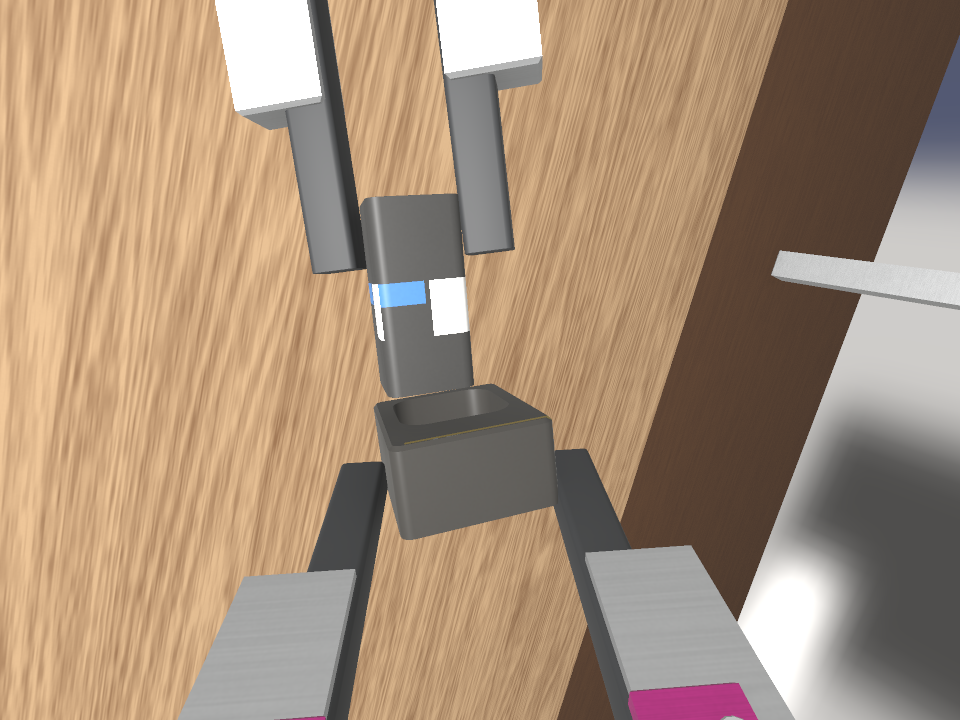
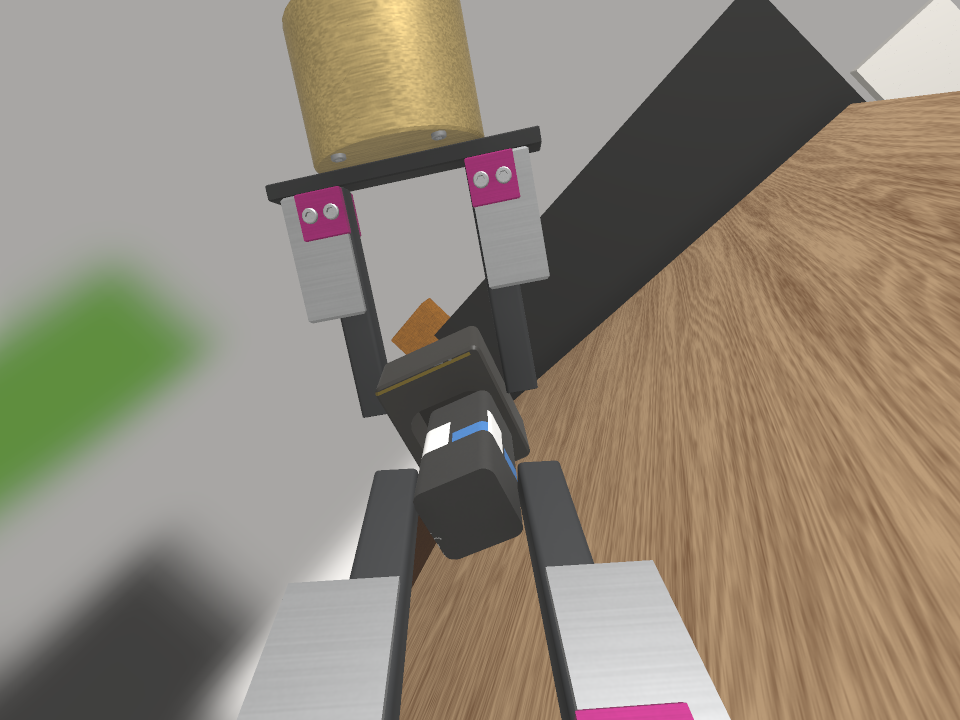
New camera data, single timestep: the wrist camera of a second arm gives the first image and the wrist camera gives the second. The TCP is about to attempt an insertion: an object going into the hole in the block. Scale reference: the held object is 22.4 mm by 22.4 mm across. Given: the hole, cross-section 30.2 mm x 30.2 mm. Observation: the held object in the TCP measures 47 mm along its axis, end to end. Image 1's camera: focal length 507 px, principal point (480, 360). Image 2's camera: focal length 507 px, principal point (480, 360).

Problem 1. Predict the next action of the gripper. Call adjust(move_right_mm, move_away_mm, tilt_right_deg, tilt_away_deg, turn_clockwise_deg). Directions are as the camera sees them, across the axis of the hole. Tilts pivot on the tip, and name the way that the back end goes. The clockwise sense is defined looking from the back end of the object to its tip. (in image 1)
adjust(5.5, 6.8, -2, 2, 1)
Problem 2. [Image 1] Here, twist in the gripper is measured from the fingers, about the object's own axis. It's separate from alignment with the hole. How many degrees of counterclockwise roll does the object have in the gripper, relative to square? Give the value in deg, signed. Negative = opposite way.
24
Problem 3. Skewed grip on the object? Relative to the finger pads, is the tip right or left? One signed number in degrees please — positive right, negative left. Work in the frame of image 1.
-3
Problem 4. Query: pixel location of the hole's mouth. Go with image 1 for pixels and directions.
(448, 405)
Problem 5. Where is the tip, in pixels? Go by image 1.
(425, 382)
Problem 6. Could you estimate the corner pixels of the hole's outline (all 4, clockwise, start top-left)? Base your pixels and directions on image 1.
(389, 402), (483, 386), (516, 407), (402, 428)
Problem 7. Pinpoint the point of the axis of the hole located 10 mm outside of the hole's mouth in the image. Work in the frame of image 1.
(444, 371)
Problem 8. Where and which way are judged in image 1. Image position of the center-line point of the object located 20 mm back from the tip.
(418, 309)
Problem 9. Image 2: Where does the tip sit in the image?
(471, 427)
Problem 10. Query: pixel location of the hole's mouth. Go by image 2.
(461, 435)
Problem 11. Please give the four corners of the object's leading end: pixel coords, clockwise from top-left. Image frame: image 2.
(426, 413), (486, 387), (514, 441), (456, 465)
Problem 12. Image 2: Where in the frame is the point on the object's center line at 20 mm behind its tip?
(470, 458)
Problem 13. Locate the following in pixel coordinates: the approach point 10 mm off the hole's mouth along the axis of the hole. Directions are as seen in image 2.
(461, 450)
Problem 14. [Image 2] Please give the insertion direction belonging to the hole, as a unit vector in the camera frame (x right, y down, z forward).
[-0.04, -0.37, 0.93]
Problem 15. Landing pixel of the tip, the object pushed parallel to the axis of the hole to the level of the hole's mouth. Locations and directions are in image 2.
(470, 415)
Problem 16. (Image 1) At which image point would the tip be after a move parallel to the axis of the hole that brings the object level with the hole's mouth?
(429, 413)
